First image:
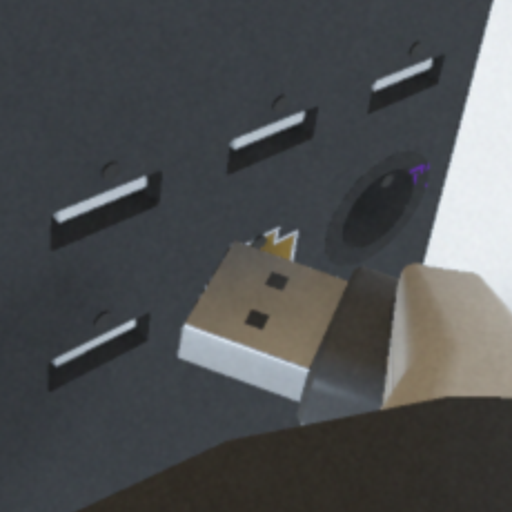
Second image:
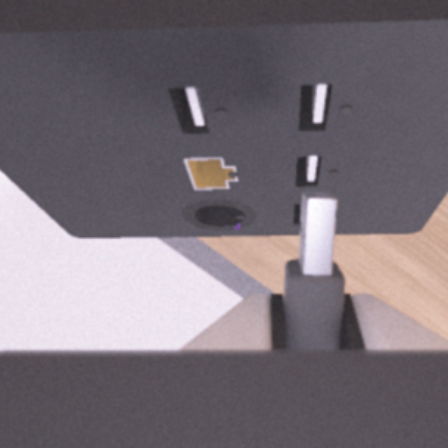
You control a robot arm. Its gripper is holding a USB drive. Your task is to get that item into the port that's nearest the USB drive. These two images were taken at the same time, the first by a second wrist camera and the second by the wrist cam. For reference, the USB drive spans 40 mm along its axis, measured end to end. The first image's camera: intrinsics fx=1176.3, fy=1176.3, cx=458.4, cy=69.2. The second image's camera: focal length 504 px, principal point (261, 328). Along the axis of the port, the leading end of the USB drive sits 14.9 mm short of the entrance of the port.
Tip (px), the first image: (205, 296)
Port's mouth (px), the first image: (107, 209)
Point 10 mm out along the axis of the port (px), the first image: (167, 270)
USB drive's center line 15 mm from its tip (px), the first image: (357, 351)
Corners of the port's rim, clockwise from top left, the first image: (50, 215), (162, 169), (159, 205), (50, 252)
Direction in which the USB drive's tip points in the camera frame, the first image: [-0.94, -0.33, 0.04]
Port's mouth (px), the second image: (314, 109)
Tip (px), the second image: (318, 194)
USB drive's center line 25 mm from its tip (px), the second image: (309, 339)
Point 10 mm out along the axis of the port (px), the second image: (315, 164)
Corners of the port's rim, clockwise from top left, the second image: (301, 84), (332, 83), (325, 130), (298, 131)
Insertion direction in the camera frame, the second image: [0.00, -0.98, 0.20]
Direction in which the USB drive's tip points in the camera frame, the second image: [0.03, -0.94, -0.33]
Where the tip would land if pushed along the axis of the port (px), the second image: (316, 112)
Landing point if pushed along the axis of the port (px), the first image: (114, 203)
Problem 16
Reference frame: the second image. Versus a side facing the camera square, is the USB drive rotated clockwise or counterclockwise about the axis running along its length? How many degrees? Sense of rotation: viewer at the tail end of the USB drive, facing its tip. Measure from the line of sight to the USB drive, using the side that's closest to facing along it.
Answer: Clockwise, 6.0 degrees
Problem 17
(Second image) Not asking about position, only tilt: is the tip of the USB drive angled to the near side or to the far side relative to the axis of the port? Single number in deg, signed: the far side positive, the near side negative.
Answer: -30.8
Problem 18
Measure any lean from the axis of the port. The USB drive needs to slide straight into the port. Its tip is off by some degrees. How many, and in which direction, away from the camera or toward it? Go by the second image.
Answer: 30.8 degrees, toward the camera.
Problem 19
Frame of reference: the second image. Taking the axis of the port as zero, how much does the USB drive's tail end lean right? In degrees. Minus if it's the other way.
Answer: -5.2
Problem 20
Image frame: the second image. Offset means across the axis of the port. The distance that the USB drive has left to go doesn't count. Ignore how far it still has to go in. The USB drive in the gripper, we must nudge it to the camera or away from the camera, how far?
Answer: To the camera, 0.8 mm.
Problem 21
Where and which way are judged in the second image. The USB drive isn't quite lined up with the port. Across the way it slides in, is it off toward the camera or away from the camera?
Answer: away
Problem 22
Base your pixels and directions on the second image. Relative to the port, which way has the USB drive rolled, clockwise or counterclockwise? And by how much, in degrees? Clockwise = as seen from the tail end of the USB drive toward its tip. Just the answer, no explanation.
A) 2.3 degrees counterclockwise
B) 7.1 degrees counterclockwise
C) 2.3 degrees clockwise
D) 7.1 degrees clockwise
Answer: C
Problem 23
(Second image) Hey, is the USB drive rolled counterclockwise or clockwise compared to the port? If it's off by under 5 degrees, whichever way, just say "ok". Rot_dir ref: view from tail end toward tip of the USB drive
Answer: ok
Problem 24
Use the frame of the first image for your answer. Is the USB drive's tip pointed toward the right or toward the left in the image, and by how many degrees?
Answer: Toward the left, 24.4°
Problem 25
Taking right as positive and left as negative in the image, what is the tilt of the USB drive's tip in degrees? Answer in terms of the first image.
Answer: -24.4°
